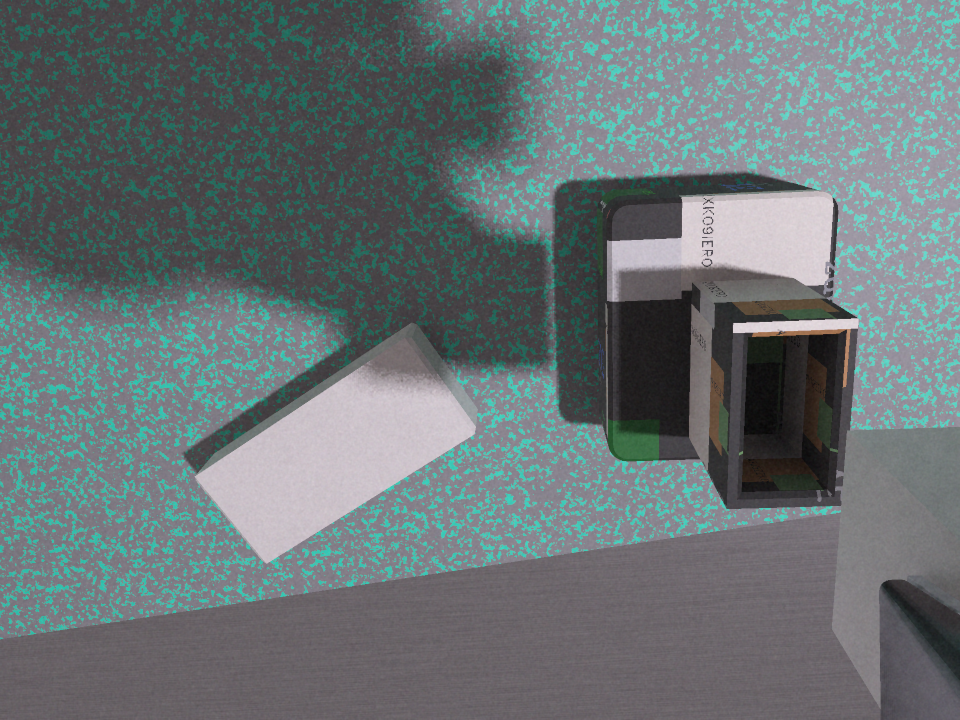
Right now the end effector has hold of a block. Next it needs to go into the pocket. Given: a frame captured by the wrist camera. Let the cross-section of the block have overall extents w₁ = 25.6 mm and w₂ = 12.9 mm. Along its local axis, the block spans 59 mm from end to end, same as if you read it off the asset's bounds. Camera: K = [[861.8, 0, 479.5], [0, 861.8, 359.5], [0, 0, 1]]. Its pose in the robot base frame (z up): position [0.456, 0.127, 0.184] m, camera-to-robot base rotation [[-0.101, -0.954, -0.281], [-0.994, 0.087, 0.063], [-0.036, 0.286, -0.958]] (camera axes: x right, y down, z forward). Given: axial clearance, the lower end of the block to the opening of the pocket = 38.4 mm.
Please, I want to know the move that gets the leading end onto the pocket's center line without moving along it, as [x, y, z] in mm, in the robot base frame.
[-0.5, 0.1, 0.0]

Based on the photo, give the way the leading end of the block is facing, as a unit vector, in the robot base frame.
[0.00, 0.00, -1.00]

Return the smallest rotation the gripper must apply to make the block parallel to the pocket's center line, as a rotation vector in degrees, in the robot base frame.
[0, 0, 0]

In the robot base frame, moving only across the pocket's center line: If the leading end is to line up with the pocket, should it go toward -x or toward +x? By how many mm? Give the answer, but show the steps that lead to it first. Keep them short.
Move to the right ≈ 0.0 mm, along [-0.10, -0.99, 0.00]
Move toward the bottom of the picture ≈ 0.5 mm, along [-0.99, 0.10, 0.00]
x: 0.0 × -0.1 + 0.5 × -0.99 = -0.5 mm
Answer: 0.5 mm -x

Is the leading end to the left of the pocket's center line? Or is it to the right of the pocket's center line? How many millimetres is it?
0.0 mm
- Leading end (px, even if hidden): (892, 527)
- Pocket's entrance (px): (790, 417)
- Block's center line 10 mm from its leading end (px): (932, 572)
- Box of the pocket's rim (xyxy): [742, 335, 840, 494]
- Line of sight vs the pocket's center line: 27°
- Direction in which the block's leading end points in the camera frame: [0.04, -0.29, 0.96]
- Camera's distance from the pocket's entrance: 14.7 cm
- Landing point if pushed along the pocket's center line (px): (790, 414)
